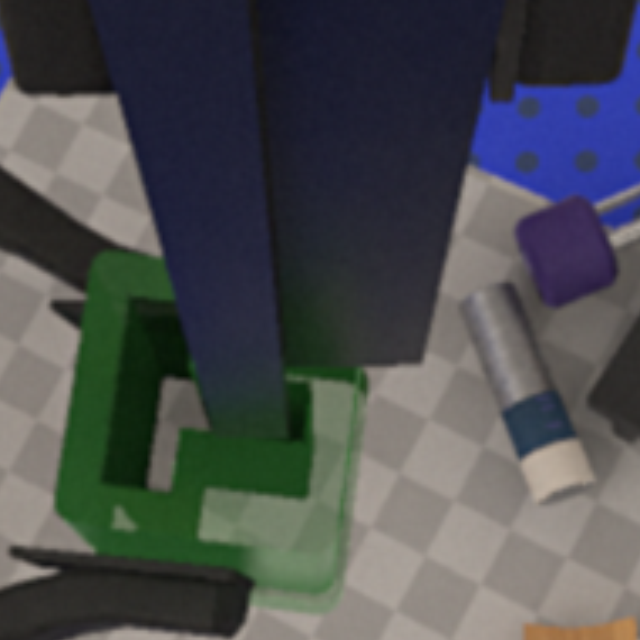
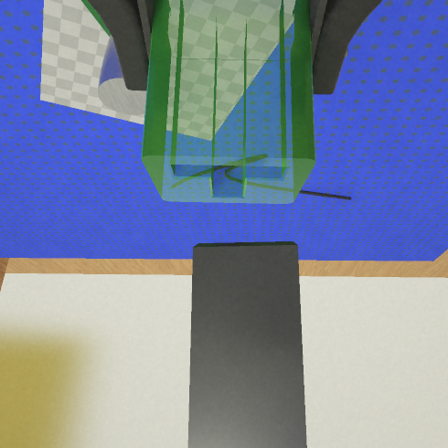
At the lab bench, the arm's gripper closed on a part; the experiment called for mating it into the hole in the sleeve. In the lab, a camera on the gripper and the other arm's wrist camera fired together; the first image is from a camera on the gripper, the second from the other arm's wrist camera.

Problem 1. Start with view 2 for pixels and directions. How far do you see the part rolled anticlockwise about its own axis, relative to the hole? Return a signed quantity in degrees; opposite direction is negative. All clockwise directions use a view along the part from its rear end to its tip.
8

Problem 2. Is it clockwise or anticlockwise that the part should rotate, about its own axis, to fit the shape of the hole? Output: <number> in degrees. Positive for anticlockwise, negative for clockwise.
-8

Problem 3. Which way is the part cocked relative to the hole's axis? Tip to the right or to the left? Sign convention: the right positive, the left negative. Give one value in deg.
-1

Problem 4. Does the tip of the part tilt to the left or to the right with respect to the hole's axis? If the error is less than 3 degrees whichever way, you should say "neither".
neither

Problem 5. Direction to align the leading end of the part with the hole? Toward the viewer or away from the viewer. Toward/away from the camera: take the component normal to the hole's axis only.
toward

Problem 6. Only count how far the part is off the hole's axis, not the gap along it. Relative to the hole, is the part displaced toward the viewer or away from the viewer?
Away from the viewer

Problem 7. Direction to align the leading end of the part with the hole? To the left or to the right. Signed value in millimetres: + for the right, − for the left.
-5.4

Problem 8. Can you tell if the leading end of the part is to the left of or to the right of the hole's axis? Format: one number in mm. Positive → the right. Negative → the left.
5.4
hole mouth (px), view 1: [211, 399]
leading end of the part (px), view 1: [318, 339]
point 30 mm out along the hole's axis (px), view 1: [191, 335]
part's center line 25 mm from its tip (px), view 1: [317, 270]
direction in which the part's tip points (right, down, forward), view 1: [0.03, 0.21, 0.98]
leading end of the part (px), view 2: [249, 249]
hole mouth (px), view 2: [228, 183]
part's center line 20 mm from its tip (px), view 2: [250, 332]
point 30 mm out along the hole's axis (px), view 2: [225, 316]
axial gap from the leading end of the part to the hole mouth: 13.4 mm
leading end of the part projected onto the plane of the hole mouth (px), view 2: [249, 198]
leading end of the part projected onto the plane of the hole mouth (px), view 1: [318, 367]
